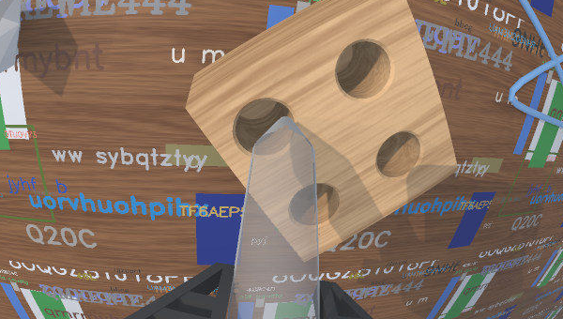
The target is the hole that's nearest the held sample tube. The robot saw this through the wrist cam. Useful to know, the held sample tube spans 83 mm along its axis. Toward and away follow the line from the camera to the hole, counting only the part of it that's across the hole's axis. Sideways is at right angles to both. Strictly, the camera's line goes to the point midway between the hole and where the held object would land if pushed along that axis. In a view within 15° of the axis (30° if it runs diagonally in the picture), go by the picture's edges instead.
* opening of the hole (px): (266, 129)
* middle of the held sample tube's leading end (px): (285, 121)
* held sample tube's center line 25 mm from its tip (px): (282, 178)
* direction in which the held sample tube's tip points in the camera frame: [0.06, -0.68, 0.73]
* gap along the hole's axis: 3.5 mm
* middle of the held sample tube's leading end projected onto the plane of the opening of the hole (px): (283, 118)
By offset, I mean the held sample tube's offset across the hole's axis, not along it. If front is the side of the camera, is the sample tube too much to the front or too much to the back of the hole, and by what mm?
Too much to the front, 1.3 mm.
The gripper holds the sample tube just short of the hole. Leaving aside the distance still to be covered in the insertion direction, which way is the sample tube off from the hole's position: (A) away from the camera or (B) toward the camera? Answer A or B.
B
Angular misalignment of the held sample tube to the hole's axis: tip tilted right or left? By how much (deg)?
17 degrees right
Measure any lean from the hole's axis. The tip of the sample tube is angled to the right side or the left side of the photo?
It is angled to the right side.
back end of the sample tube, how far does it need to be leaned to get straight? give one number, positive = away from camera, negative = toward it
-9°
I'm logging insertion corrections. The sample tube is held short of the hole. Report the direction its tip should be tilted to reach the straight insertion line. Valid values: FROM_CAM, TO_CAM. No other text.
FROM_CAM
